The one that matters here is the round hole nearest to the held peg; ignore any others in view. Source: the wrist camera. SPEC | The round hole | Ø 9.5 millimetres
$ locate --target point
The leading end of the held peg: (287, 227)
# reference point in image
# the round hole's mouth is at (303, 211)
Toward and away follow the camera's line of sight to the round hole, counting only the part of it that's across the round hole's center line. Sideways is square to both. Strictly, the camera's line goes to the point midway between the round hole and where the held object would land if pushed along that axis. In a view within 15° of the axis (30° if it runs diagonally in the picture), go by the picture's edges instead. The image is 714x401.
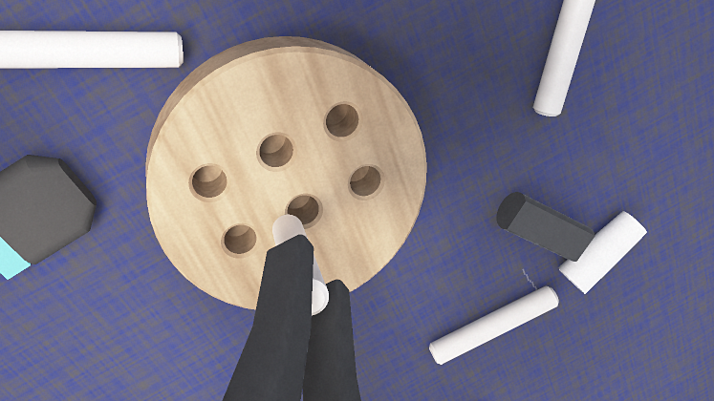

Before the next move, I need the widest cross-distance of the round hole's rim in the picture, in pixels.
32 px
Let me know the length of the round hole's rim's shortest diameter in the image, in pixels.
29 px
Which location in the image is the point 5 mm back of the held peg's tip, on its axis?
(289, 233)
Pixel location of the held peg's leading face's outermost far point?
(292, 237)
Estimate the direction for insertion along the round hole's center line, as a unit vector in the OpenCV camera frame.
[-0.27, -0.46, 0.85]
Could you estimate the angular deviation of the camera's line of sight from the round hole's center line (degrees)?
28 degrees
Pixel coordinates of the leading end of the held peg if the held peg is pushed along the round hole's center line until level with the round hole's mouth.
(286, 225)
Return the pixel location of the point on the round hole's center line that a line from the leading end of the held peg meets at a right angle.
(305, 214)
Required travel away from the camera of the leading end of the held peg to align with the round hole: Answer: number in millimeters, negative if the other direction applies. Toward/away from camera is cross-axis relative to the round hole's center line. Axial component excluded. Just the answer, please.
-1.5
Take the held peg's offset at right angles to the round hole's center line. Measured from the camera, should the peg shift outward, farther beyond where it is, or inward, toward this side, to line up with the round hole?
Inward
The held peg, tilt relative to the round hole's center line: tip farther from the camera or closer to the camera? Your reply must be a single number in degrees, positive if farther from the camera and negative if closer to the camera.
10
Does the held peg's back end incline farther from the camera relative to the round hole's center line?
no
